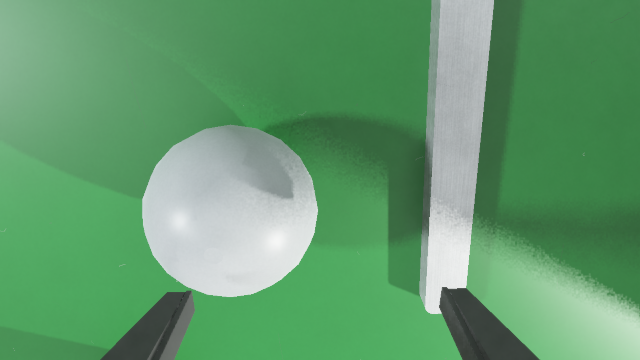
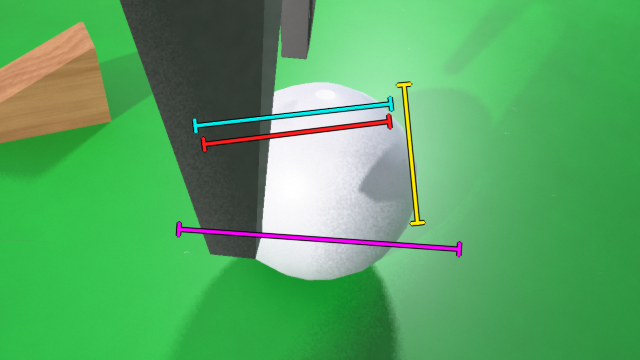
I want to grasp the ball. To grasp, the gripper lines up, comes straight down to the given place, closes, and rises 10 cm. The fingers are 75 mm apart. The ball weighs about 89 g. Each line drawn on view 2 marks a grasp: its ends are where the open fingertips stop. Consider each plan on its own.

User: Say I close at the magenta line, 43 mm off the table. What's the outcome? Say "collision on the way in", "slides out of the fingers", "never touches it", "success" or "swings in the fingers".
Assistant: never touches it

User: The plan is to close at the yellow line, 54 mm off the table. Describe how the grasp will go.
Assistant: It slips out as the fingers close.
